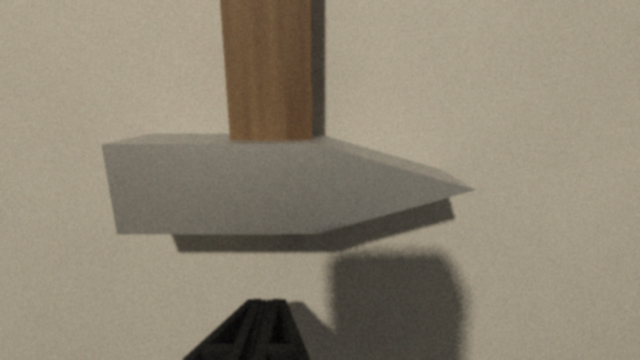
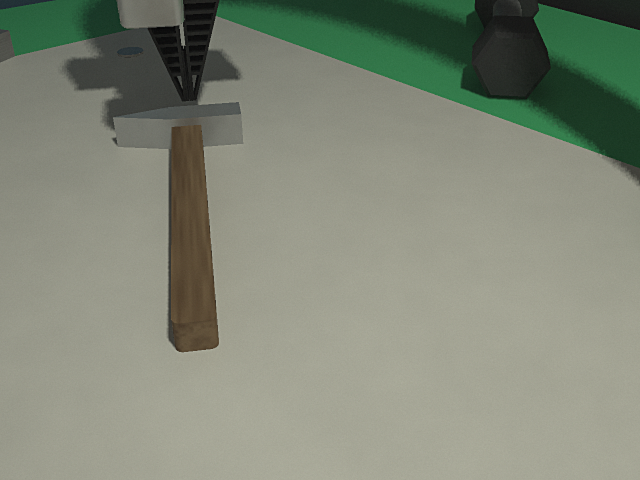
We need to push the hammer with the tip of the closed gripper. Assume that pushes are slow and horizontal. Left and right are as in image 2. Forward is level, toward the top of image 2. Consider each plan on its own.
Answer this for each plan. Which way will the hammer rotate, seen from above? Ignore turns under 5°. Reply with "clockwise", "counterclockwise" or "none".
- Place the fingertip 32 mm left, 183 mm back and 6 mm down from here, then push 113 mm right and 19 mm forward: counterclockwise
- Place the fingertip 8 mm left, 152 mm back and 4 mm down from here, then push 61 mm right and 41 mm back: counterclockwise
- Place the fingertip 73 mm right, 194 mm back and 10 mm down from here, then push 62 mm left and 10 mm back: clockwise
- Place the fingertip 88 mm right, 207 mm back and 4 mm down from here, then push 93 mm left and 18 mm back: clockwise
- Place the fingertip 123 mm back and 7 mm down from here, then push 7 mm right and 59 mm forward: counterclockwise
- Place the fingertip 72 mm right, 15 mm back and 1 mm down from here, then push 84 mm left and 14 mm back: counterclockwise
